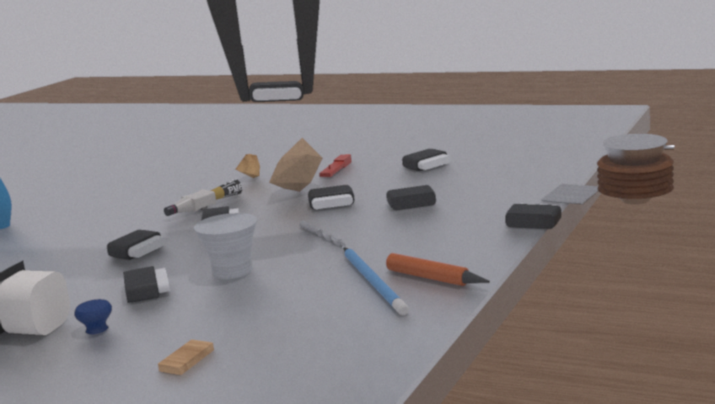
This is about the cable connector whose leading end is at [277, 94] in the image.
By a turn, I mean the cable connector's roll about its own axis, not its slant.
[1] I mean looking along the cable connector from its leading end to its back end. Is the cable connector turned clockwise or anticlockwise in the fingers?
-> clockwise
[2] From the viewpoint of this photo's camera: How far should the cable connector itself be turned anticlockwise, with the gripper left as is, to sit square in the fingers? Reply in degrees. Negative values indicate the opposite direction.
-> +5
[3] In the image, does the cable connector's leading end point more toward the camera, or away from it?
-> toward
